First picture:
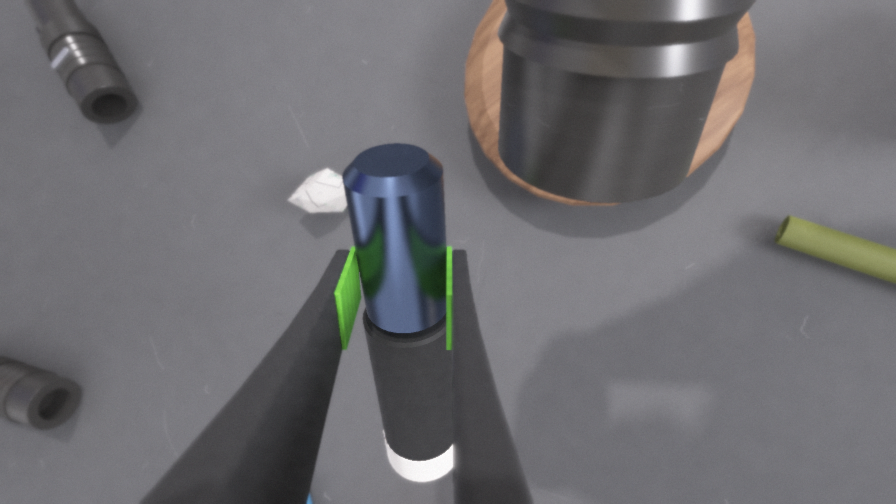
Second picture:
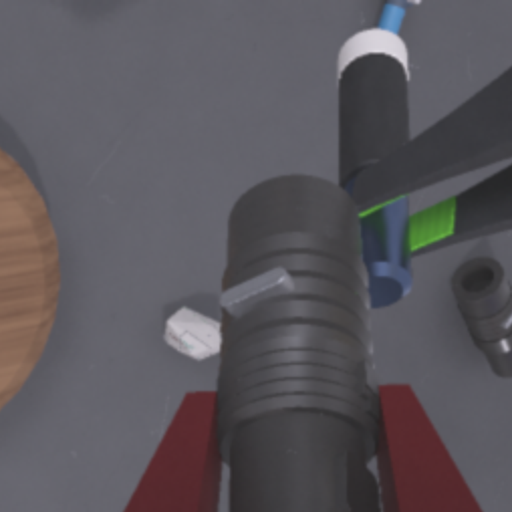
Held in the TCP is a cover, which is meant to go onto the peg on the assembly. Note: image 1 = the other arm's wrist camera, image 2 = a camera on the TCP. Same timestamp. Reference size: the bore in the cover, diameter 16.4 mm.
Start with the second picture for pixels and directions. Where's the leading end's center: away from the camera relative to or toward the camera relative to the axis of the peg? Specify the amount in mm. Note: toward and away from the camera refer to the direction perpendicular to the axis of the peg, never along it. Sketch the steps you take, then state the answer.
The second picture: leading end at (293, 225), peg at (377, 292)
The first picture: leading end at (590, 151), peg at (391, 159)
Let g be the gap along the axis, d the offset away from the second picture's camera, and s the offset to the right in the second picture
s ≈ -17.5 mm
In the second picture it looks -14.1 mm out along the axis: 0.78 g + 0.63 d + 0.03 s = -14.1
In the first picture it looks 28.2 mm across the axis (right is positive): -0.66 d - 0.75 s = 28.2
Solving: g = 1.0 mm, d = -22.8 mm
Answer: toward, 22.8 mm
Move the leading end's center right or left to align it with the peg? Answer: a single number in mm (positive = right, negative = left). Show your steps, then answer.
Leading end at (293, 225), peg at (377, 292)
Gap along the axis ≈ 1.0 mm
Pushed straight on, it lands at (293, 222)
Its miss has a component of 84.0 px left
Scale that way ≈ 4.8 px/mm
Offset = 84.0 / 4.8 = 17.5 mm
Answer: 17.5
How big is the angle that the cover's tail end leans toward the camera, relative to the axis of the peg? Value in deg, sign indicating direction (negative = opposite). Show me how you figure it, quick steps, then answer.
Leading end at (293, 225)
50 mm back along its center line: (296, 434)
If it were straight, that would be at (286, 442)
The difference has a component of 7.5 px toward the camera
At about 2.87 px/mm, that's 7.5 / 2.87 = 2.6 mm
Its tail end leans asin(2.6 / 50) = 3° that way, so its leading end points away from the camera
Answer: 3
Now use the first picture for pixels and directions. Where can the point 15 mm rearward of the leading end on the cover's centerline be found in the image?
(611, 42)
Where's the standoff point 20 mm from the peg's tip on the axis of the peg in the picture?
(374, 11)
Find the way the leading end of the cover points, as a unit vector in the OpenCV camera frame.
[0.02, 0.76, 0.65]
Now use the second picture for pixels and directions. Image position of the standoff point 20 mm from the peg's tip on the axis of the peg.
(379, 367)
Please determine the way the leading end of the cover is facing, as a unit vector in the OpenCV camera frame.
[0.04, -0.86, 0.50]
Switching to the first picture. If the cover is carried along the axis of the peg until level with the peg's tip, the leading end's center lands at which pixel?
(589, 157)
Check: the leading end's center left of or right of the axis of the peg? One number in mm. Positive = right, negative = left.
28.7
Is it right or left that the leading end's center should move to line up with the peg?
left
